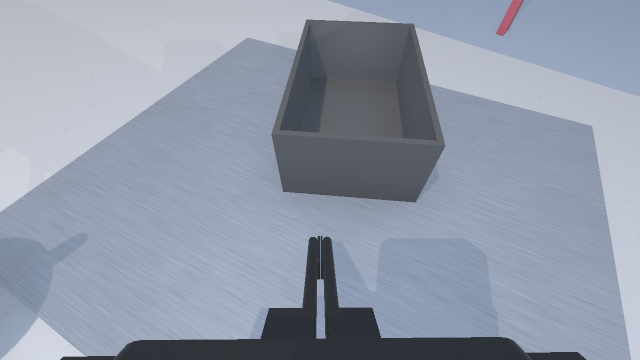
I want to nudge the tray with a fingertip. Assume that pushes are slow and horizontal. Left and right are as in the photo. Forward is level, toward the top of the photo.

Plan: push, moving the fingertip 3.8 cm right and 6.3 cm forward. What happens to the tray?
It slides, and turns counterclockwise by about 5° (seen from above).
